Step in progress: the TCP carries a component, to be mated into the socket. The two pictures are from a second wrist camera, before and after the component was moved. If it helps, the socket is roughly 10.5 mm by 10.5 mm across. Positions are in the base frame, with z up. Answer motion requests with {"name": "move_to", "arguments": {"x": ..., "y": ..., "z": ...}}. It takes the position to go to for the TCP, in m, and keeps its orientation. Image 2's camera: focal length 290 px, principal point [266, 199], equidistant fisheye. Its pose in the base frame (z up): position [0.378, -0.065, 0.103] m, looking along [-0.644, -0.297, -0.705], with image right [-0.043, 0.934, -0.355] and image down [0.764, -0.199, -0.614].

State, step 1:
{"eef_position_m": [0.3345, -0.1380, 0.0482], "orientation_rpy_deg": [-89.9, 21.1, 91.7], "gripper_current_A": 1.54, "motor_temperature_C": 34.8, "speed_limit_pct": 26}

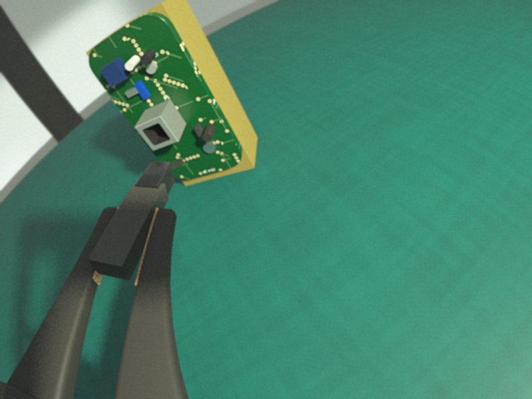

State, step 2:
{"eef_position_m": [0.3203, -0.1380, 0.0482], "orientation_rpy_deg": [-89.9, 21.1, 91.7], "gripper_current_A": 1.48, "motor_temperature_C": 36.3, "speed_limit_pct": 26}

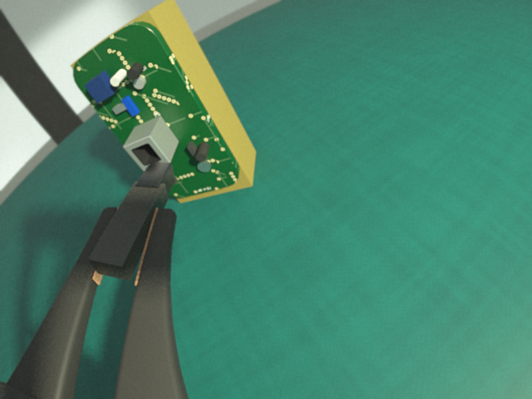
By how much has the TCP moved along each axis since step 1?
[-0.0142, 0.0000, 0.0000]

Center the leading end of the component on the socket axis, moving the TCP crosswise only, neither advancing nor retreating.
{"name": "move_to", "arguments": {"x": 0.3203, "y": -0.1451, "z": 0.0551}}
